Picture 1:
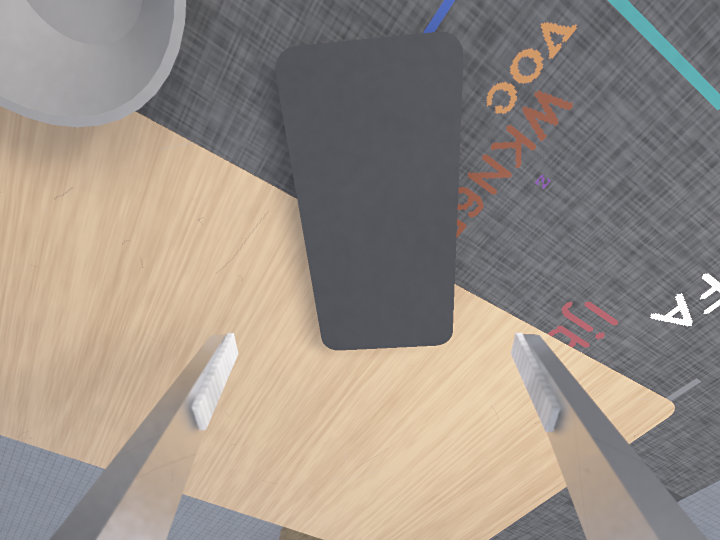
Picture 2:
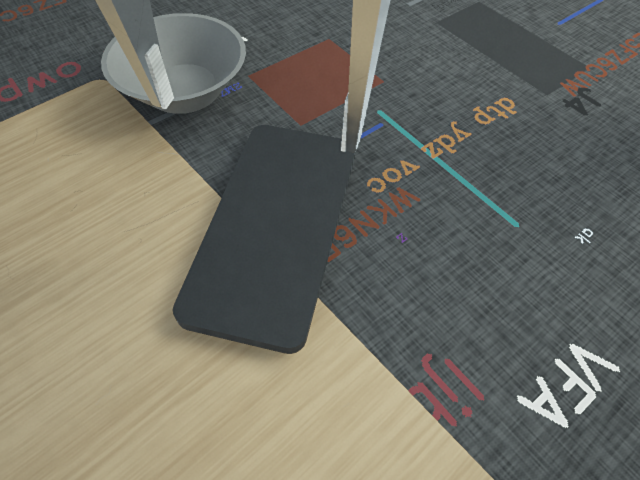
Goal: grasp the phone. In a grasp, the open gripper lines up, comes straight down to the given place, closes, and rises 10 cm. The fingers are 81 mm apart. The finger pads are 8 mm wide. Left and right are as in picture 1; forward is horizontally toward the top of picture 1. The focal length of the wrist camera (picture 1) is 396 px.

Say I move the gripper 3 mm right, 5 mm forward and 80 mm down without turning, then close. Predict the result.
It's held firmly, and lifts cleanly.
